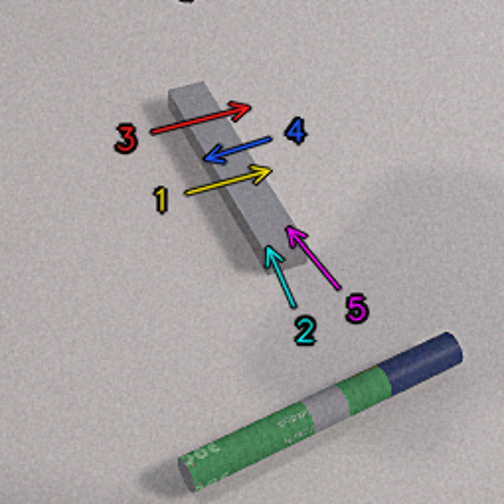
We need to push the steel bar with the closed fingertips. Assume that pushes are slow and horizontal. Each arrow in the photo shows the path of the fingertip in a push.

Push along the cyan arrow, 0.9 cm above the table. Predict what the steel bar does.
It slides along with almost no turn.
